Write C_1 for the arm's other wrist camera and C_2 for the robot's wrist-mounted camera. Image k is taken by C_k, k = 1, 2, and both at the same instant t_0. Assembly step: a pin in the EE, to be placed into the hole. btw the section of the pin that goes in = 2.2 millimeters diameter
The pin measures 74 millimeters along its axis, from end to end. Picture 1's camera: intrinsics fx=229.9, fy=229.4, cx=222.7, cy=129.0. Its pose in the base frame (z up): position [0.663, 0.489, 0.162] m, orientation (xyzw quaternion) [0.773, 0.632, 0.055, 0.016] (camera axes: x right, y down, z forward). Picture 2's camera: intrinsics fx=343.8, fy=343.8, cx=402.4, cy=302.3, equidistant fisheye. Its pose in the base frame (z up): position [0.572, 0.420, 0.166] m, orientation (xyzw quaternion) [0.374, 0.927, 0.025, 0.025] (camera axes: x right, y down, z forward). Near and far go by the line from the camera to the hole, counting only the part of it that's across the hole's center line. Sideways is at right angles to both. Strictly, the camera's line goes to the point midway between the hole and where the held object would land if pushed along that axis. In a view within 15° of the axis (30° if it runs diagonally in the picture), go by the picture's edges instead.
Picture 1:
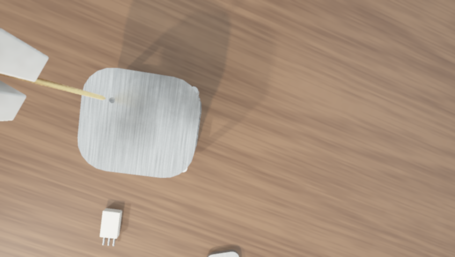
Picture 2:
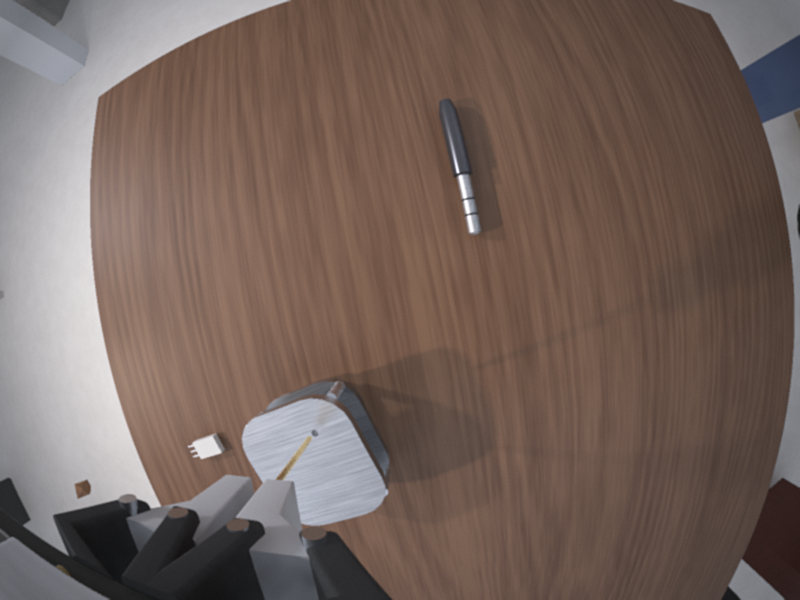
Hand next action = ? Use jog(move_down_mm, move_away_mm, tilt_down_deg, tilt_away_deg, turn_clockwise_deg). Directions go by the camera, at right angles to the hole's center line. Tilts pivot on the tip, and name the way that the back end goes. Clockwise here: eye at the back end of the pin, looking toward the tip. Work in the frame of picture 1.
jog(0.5, -1.0, 5, -4, 0)
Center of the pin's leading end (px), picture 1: [105, 98]
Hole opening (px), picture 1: [112, 100]
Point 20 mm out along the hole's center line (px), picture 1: [94, 98]
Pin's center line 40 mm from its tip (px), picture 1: [47, 83]
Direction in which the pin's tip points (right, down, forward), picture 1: [0.00, 0.00, 1.00]
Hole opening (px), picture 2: [314, 433]
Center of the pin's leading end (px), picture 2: [311, 436]
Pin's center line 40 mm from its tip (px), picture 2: [281, 476]
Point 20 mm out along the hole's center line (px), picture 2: [301, 454]
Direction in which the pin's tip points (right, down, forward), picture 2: [-0.02, 0.04, 1.00]
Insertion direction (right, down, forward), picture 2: [0.03, -0.07, 1.00]
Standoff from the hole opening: 5 mm
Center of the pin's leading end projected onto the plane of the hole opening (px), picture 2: [314, 430]
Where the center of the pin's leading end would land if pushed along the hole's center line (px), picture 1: [110, 99]
